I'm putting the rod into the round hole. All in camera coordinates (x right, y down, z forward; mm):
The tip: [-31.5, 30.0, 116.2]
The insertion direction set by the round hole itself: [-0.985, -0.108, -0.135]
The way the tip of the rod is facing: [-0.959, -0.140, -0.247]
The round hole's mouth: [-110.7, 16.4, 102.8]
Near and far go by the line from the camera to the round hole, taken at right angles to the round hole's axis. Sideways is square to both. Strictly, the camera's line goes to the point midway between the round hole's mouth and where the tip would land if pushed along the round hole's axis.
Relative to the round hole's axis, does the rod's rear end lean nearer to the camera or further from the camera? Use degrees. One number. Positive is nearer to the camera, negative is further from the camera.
-7
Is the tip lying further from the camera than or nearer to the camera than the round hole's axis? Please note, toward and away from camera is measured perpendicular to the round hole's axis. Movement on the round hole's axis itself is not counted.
further
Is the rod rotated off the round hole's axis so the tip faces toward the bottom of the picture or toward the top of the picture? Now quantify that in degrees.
0°
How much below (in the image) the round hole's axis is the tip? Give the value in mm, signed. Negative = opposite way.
4.2
